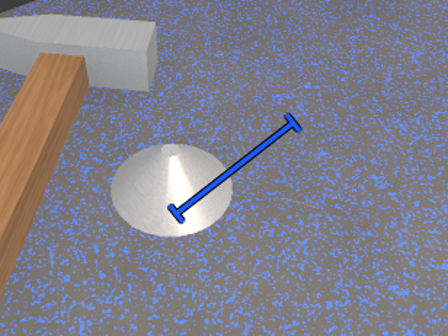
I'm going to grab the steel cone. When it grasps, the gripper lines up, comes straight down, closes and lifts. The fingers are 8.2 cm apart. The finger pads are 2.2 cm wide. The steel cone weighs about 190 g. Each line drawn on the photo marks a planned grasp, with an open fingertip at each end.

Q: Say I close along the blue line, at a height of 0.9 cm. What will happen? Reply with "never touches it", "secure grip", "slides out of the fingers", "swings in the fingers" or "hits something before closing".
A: hits something before closing
